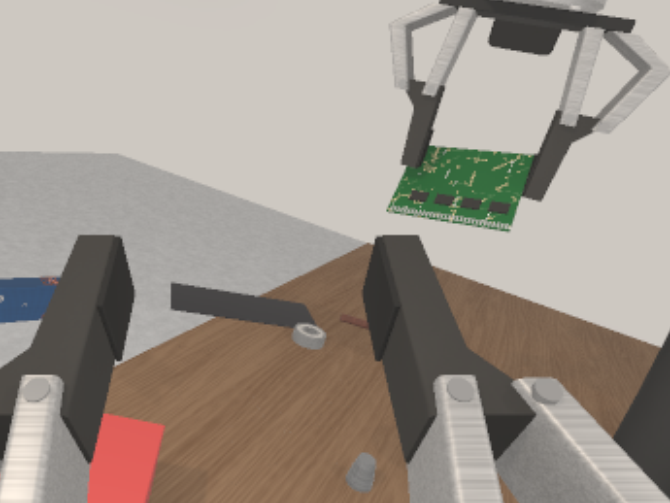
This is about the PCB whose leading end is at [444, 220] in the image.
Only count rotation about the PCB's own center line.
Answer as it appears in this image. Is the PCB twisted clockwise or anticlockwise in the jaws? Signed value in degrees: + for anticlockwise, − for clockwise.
+13
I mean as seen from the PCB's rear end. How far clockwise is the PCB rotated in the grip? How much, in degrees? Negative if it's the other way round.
+13
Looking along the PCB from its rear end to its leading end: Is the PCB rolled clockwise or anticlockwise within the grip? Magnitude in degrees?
13° clockwise
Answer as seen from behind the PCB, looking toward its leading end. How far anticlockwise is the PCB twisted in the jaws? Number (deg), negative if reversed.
-13
